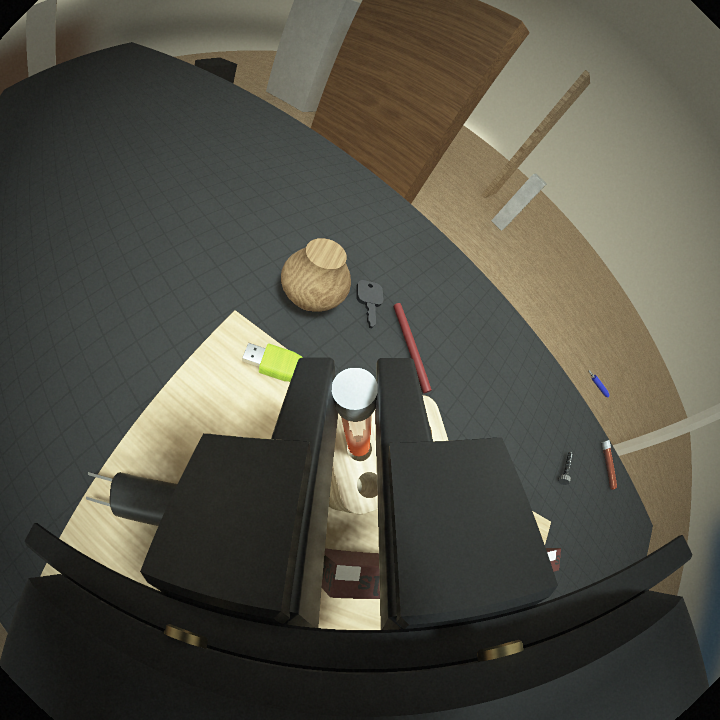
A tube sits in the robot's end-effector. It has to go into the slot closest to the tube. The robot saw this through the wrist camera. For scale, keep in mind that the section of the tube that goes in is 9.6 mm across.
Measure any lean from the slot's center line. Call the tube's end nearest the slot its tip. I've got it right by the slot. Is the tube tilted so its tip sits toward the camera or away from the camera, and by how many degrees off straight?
Tip away from the camera, 18°

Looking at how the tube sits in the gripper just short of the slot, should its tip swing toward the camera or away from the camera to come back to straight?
Its tip should swing 18° toward the camera.

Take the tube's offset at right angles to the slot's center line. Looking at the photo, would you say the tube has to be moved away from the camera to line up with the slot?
Yes

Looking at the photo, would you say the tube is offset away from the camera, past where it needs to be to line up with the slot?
No

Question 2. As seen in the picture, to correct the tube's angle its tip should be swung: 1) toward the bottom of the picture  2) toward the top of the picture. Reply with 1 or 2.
2

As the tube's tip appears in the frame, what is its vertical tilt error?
Tip tilted down
